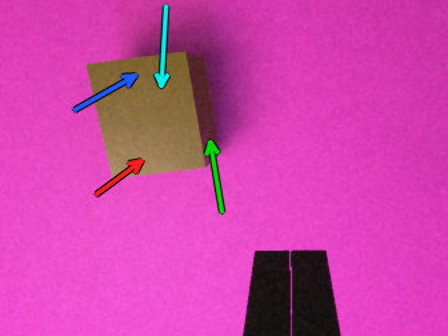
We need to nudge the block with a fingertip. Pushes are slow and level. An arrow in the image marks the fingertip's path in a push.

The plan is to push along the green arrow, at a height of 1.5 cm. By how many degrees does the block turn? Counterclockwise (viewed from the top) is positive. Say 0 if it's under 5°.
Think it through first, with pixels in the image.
The push goes from (222, 211) to (210, 142).
In the image, it goes mostly up.
The center of mass is at (160, 114).
The push's line passes right of the center of mass.
Pushing up, right of the center of mass, turns it counterclockwise.
Answer: 14
